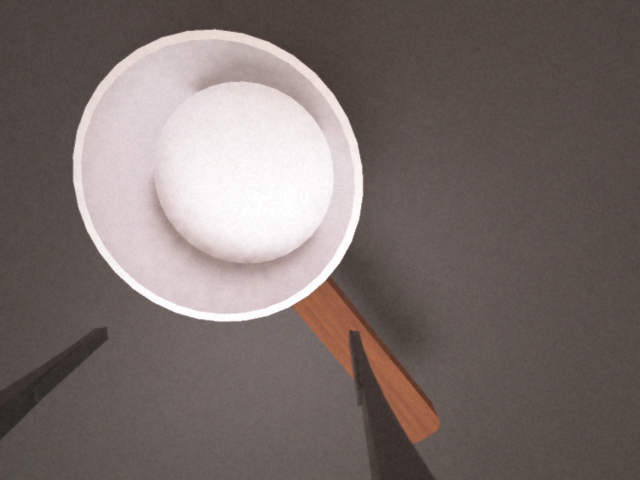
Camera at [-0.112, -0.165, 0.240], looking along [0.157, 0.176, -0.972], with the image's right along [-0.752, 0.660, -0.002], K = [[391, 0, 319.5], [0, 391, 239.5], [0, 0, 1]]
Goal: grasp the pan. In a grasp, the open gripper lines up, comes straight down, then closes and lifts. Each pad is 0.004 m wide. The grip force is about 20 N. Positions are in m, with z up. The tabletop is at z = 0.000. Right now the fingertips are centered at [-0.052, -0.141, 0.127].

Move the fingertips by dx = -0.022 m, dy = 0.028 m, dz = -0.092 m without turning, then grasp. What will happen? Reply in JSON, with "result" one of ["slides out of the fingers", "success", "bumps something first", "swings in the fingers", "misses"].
{"result": "swings in the fingers"}
